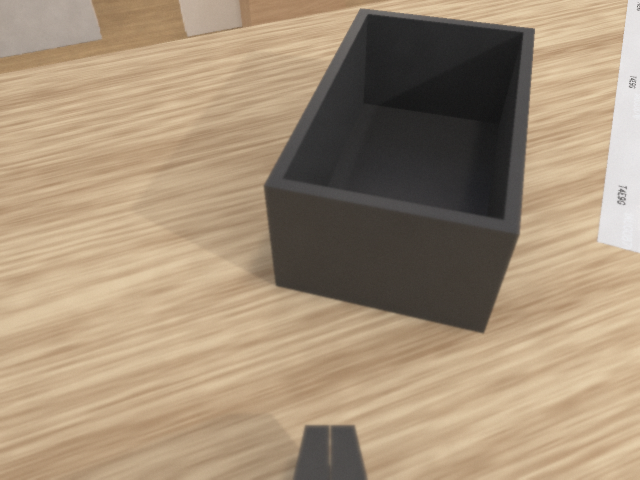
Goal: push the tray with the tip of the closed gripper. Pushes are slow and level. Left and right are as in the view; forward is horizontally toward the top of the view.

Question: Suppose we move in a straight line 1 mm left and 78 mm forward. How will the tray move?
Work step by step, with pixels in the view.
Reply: The push goes from [330, 456] to [325, 224].
In the view, it goes mostly up.
The center of mass is at [412, 159]. Projected to the push's height, it's at [410, 172].
The push's line passes left of the center of mass.
Pushing up, left of the center of mass, turns it clockwise.
Answer: It slides, and turns clockwise by about 10° (seen from above).
